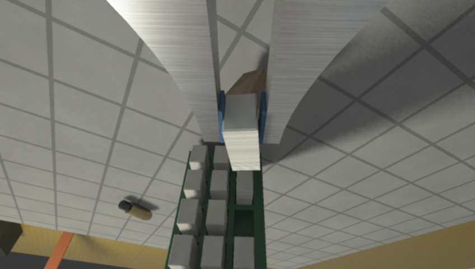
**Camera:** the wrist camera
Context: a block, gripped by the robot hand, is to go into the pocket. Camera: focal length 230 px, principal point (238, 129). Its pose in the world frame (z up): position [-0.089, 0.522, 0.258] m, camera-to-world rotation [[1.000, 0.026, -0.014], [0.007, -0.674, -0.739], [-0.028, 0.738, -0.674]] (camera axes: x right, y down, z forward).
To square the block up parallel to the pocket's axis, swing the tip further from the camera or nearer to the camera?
Nearer
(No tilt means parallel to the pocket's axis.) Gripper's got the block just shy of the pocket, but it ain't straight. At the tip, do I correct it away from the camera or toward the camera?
Toward
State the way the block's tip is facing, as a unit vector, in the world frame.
[0.10, -0.99, -0.12]
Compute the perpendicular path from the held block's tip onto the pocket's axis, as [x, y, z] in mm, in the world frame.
[0.8, 0.0, 0.7]
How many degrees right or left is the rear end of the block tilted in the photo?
6° left.
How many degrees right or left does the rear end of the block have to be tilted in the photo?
6° right.
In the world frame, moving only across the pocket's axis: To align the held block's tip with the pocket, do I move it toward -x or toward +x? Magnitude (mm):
0.8 mm +x
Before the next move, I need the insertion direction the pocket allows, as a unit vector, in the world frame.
[0.00, -1.00, 0.00]
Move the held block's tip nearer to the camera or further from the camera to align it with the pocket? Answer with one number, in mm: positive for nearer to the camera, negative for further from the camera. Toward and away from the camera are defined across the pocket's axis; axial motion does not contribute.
0.7
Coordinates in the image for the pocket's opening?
(243, 222)
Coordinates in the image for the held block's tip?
(246, 154)
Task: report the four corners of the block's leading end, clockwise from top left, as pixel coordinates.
(235, 140), (257, 139), (258, 169), (234, 170)
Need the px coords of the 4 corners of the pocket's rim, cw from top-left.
(234, 209), (253, 210), (254, 237), (233, 236)
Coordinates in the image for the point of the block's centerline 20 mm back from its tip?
(243, 130)
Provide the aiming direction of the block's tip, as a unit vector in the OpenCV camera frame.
[0.10, 0.58, 0.81]
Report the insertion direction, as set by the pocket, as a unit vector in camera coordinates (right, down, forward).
[-0.01, 0.67, 0.74]
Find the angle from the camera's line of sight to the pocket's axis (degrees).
20
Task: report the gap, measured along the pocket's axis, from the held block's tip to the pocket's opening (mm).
89.3
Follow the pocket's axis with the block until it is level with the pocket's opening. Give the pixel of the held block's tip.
(242, 222)
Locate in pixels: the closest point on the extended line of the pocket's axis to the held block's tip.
(248, 155)
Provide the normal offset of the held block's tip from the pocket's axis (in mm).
1.1
